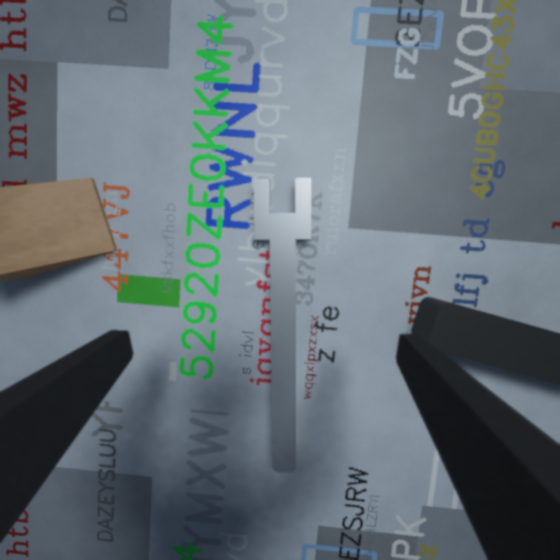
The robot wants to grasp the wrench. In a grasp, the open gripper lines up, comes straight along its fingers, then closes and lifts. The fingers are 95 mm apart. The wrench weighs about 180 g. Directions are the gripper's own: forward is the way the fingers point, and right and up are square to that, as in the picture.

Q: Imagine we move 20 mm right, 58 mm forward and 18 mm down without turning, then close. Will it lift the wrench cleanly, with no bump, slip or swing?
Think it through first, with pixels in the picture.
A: Open fingertips: (226, 314) and (393, 316)
Their height above the table: 6 mm
Way in: clear.
The fingers overlap it by 4 mm from their tips.
Width at the pads: 13 mm
Once gripped, the pads press on it head-on.
Weight: about 180 g
Center of mass: (283, 317)
The pads can hold that.
Answer: Yes
